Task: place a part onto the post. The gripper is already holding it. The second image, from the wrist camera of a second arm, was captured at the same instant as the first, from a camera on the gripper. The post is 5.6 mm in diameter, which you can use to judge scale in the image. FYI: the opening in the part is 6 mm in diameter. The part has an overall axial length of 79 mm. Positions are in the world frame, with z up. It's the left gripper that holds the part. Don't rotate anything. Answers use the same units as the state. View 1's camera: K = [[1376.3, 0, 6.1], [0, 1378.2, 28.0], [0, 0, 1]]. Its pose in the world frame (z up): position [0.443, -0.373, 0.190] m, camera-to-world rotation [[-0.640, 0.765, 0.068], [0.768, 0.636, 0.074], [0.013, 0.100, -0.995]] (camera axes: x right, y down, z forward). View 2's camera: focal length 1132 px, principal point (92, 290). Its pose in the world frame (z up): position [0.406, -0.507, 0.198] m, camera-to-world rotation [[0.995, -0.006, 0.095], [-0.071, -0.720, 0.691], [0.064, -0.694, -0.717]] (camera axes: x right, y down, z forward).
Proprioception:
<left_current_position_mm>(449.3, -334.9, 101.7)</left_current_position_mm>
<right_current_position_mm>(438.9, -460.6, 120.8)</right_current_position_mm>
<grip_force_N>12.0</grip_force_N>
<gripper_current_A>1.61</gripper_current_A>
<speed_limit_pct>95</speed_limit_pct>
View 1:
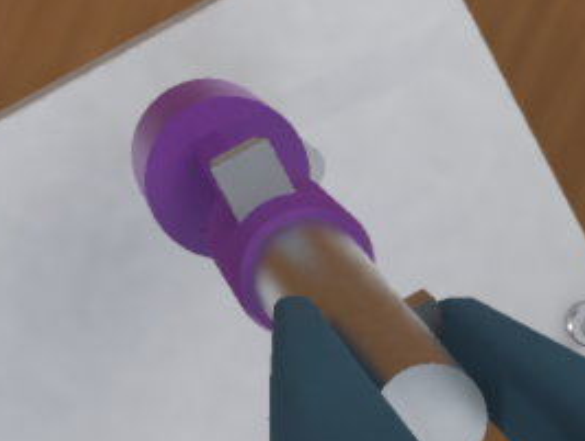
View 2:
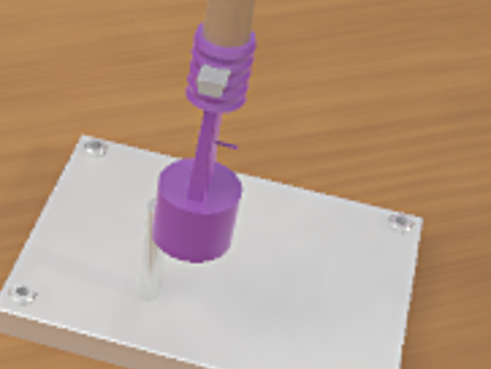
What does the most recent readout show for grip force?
12.0 N

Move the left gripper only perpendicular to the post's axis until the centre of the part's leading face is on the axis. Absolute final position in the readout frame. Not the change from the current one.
(443.7, -325.4, 101.7)
